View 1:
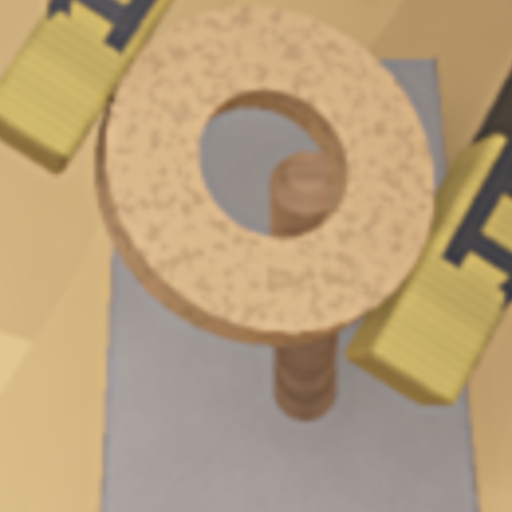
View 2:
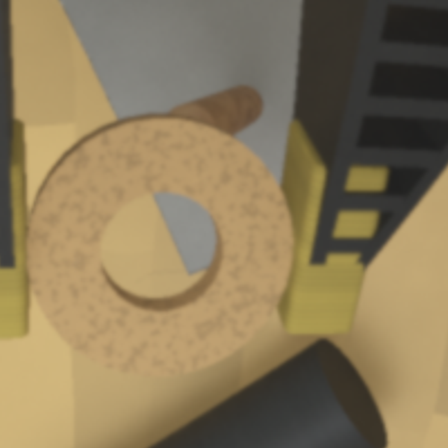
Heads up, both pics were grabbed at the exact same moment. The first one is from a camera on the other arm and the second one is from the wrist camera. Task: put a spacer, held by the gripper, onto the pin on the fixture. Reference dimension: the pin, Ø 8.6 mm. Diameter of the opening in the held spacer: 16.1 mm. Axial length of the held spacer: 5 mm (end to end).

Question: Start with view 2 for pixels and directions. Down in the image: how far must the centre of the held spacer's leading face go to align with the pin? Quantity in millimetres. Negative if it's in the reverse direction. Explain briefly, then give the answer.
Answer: Leading end at (157,242), pin at (185,133)
Gap along the axis ≈ 16.6 mm
Pushed straight on, it lands at (185,216)
Its miss has a component of 83.5 px down in the image
Scale that way ≈ 6.51 px/mm
Offset = 83.5 / 6.51 = 12.8 mm
So: -12.8

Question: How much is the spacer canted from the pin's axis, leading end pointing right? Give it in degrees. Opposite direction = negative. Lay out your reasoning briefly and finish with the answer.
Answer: Leading end at (157,242)
10 mm back along its center line: (167,264)
If it were straight, that would be at (136,260)
The difference has a component of 29.4 px right
At about 7.84 px/mm, that's 29.4 / 7.84 = 3.8 mm
Its rear end leans asin(3.8 / 10) = 22° that way, so its leading end points left
So: -22
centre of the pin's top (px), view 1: (307,173)
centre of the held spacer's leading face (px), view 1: (258,180)
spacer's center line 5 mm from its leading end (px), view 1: (273,162)
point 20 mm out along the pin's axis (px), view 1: (307,68)
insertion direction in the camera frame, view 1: [0.00, 0.65, 0.76]
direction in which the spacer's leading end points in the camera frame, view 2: [0.01, -0.38, 0.92]
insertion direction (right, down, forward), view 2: [0.39, -0.33, 0.86]
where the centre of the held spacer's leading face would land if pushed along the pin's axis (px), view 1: (260,263)

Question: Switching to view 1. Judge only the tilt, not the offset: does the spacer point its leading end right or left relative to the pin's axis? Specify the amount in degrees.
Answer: left, 19°
